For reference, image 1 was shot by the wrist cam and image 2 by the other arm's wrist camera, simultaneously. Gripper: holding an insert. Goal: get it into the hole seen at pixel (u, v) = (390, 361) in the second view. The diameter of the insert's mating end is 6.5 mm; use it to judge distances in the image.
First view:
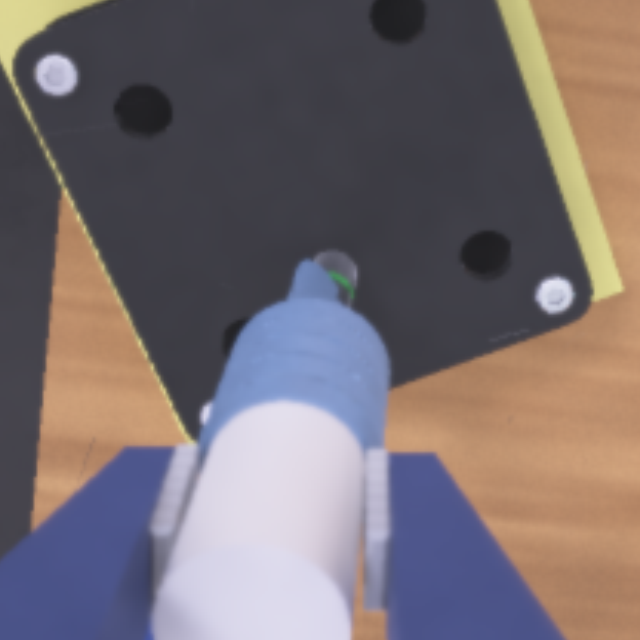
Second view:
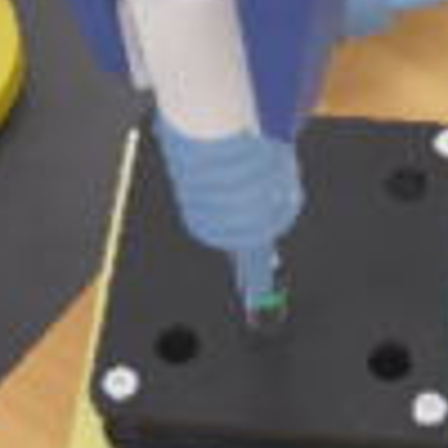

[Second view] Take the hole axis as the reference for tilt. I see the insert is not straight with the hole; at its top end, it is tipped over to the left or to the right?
It is tipped to the left.
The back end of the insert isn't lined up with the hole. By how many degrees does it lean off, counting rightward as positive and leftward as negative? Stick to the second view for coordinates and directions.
-4°
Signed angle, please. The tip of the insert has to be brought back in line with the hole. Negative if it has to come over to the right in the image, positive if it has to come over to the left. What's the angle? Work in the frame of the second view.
4°
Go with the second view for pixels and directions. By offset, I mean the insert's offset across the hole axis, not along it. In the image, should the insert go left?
No
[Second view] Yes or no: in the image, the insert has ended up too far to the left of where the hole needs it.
Yes
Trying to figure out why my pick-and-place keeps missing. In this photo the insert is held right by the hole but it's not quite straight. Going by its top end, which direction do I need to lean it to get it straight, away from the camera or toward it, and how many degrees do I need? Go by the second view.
Toward the camera, 3°
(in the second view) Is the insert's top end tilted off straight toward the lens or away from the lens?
Away from the lens, 3 degrees.
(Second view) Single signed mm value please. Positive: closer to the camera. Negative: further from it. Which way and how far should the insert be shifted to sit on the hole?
8
